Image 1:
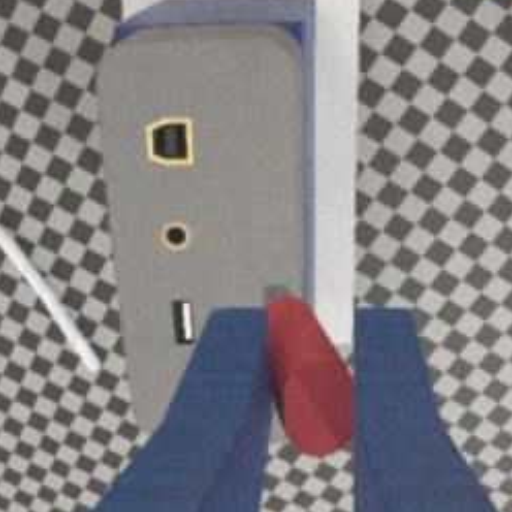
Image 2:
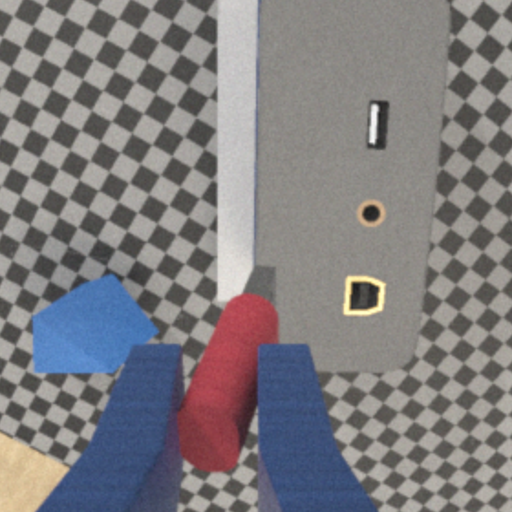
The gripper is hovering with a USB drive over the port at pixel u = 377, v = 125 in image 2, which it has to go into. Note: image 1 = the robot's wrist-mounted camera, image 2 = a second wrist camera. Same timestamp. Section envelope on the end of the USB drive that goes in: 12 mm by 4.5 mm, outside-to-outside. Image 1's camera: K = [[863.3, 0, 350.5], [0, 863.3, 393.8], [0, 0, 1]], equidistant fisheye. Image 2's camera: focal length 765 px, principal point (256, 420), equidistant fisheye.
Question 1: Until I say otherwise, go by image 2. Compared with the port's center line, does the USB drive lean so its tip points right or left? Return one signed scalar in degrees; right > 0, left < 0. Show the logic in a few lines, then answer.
Tip at (265, 291)
30 mm back along its center line: (228, 385)
If it were straight, that would be at (267, 362)
The difference has a component of 39.5 px left
At about 6.03 px/mm, that's 39.5 / 6.03 = 6.6 mm
Its rear end leans asin(6.6 / 30) = 13° that way, so its tip points right
=> 13
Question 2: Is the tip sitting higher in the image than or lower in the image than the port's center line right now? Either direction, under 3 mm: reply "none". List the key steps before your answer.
Tip at (265, 291), port at (377, 125)
Gap along the axis ≈ 46.3 mm
Pushed straight in, it lands at (263, 221)
Its miss has a component of 98.3 px down in the image
Scale that way ≈ 3.85 px/mm
Offset = 98.3 / 3.85 = 25.5 mm
=> Lower
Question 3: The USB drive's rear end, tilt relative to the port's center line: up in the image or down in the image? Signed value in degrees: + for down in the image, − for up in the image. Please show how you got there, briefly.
Tip at (265, 291)
30 mm back along its center line: (228, 385)
If it were straight, that would be at (267, 362)
The difference has a component of 26.0 px down in the image
At about 5.27 px/mm, that's 26.0 / 5.27 = 4.9 mm
Its rear end leans asin(4.9 / 30) = 9° that way, so its tip points up in the image
=> 9
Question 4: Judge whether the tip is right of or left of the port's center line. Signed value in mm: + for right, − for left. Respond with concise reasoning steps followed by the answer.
Tip at (265, 291), port at (377, 125)
Gap along the axis ≈ 46.3 mm
Pushed straight in, it lands at (263, 221)
Its miss has a component of 111.6 px left
Scale that way ≈ 4.02 px/mm
Offset = 111.6 / 4.02 = 27.8 mm
=> -27.8
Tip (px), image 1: (276, 316)
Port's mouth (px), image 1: (183, 322)
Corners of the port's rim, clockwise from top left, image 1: (171, 299), (191, 299), (195, 344), (175, 344)
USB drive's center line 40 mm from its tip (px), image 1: (315, 400)
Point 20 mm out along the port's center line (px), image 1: (168, 363)
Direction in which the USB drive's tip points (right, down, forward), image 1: [-0.22, -0.38, 0.90]
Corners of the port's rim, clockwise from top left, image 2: (369, 99), (389, 101), (385, 150), (366, 149)
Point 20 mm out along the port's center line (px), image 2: (391, 141)
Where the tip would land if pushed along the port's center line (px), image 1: (291, 224)
